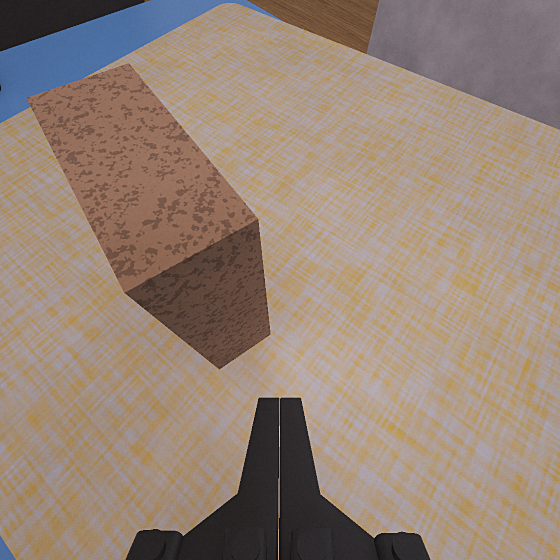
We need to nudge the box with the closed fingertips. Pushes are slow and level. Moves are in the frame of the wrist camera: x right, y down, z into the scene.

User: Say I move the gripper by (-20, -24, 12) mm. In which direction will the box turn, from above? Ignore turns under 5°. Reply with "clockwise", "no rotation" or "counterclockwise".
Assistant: no rotation
